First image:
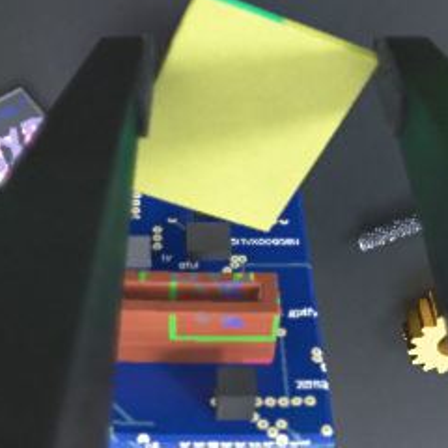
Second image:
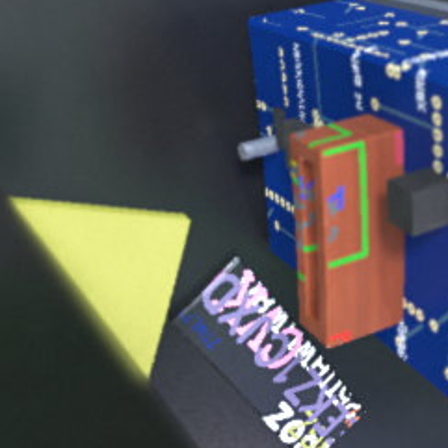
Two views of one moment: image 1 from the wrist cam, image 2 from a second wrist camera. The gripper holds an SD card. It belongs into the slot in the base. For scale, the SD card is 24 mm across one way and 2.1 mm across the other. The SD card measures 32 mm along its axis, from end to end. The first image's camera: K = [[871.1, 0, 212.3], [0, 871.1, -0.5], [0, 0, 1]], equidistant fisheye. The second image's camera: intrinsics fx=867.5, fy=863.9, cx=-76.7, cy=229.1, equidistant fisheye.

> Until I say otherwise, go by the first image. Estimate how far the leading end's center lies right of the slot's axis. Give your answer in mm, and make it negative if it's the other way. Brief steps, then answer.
Leading end at (188, 203), slot at (183, 291)
Gap along the axis ≈ 24.4 mm
Pushed straight in, it lands at (183, 311)
Its miss has a component of 1.4 px right
Scale that way ≈ 6.27 px/mm
Offset = 1.4 / 6.27 = 0.2 mm
Answer: 0.2

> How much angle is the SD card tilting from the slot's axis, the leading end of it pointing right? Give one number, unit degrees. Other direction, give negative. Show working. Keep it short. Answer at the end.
Leading end at (188, 203)
30 mm back along its center line: (284, 37)
If it were straight, that would be at (197, 22)
The difference has a component of 87.5 px right
At about 8.35 px/mm, that's 87.5 / 8.35 = 10.5 mm
Its tail end leans asin(10.5 / 30) = 20° that way, so its leading end points left
Answer: -20

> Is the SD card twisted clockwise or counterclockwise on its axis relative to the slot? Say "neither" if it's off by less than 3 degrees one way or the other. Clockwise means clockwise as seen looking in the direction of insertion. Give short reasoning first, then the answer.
Across its leading end, its midline runs from (107, 177) to (266, 227)
Matched to the slot, that would run from (107, 179) to (266, 225)
So it's rolled about 2° clockwise
Answer: neither

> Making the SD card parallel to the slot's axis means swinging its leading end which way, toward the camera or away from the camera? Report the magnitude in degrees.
1 degree away

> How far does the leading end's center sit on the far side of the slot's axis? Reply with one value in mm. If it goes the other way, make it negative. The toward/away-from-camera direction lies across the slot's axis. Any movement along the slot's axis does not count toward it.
-4.1
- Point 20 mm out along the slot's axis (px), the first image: (187, 205)
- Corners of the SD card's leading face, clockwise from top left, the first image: (108, 172), (266, 221), (267, 232), (106, 182)
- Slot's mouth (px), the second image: (310, 244)
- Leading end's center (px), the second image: (166, 301)
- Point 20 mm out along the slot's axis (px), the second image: (185, 281)
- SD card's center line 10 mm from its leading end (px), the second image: (96, 297)
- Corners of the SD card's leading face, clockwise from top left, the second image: (185, 214), (191, 220), (147, 383), (142, 375)
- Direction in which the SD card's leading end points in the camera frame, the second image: [0.98, 0.08, 0.15]
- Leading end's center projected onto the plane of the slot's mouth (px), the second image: (324, 254)

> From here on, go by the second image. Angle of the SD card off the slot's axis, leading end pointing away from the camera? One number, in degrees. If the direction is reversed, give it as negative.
10

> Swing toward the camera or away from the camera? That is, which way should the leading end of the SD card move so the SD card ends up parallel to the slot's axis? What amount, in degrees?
10 degrees toward
